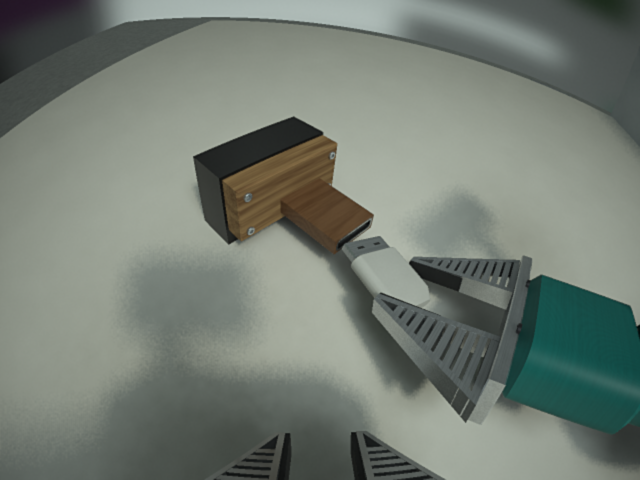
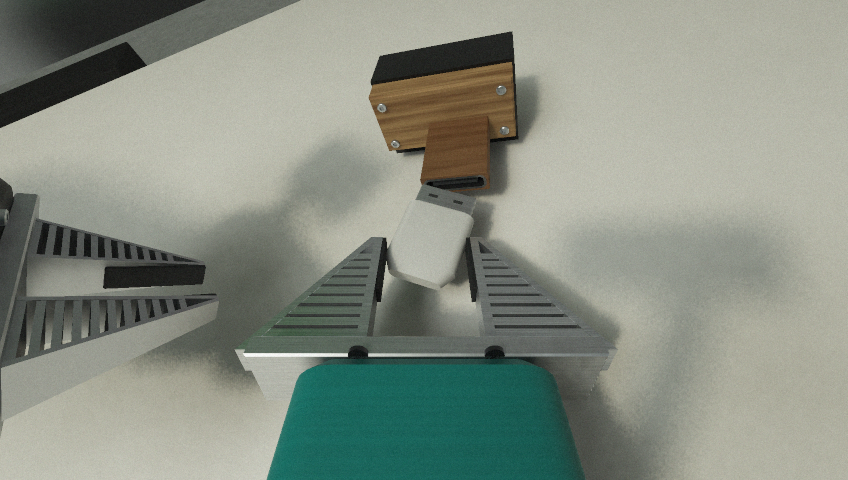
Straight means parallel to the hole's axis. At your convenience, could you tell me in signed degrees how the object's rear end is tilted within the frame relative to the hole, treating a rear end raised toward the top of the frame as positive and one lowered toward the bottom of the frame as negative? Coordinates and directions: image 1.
-13°
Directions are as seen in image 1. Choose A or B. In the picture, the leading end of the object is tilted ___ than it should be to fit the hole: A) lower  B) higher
B
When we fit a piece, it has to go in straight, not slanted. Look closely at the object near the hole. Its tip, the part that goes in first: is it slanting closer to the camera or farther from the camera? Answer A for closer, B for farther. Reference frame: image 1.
B
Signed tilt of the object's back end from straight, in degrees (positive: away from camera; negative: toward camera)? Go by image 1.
-8°
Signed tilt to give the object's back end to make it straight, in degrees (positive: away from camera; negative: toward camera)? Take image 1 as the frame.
+8°
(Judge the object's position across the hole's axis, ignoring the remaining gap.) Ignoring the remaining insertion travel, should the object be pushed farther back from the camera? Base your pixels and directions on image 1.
Yes.
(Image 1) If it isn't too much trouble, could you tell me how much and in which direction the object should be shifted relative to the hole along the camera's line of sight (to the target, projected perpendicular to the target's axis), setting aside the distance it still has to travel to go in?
1.9 mm away from the camera
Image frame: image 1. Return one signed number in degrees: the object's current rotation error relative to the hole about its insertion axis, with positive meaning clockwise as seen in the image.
13
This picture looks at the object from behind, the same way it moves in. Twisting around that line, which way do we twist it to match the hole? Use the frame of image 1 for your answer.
Counterclockwise.
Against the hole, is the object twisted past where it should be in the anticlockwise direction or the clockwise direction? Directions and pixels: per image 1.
clockwise
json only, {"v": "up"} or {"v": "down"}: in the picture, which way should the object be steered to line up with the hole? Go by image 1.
{"v": "up"}
